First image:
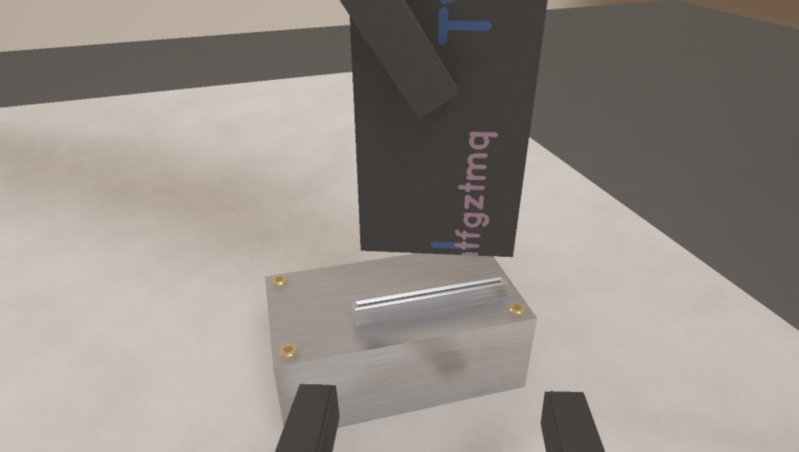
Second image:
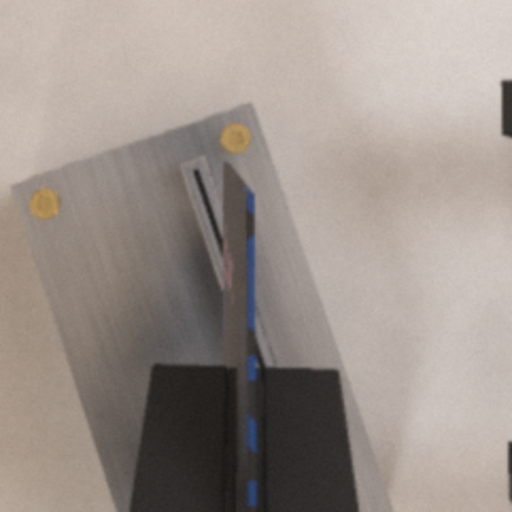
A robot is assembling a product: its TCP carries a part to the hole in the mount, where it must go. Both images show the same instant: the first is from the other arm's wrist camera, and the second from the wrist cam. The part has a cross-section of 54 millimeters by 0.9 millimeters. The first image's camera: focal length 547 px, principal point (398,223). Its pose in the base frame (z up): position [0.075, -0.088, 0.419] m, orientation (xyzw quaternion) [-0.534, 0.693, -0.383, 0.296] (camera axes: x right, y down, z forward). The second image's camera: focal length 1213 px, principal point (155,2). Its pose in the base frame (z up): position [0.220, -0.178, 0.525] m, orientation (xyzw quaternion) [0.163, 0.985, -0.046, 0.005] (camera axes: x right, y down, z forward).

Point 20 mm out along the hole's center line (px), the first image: (433,245)
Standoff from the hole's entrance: 14 mm
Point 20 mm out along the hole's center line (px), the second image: (248,327)
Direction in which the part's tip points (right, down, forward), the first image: [0.00, 0.85, 0.53]
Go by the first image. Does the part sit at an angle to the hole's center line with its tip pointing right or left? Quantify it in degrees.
0°
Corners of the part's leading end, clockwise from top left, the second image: (222,168), (227,169), (227,464), (222,464)
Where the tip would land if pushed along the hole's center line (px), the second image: (222,302)
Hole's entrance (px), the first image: (431,291)
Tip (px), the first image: (436,253)
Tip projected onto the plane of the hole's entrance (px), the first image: (434,285)
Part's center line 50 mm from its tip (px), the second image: (237,377)
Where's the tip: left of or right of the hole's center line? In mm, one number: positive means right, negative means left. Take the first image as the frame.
1
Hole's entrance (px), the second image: (242,308)
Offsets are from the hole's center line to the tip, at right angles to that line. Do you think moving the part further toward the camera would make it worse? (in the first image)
No
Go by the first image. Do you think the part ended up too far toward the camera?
No
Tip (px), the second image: (225,315)
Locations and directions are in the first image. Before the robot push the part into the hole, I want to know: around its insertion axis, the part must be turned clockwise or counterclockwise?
Counterclockwise
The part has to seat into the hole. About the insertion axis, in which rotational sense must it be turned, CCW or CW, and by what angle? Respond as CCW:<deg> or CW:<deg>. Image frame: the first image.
CCW:19
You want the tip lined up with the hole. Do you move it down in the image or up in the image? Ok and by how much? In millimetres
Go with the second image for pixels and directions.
Down, 1 mm
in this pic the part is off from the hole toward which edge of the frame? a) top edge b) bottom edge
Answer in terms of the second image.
a
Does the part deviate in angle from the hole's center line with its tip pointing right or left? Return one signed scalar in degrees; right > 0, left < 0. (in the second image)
0
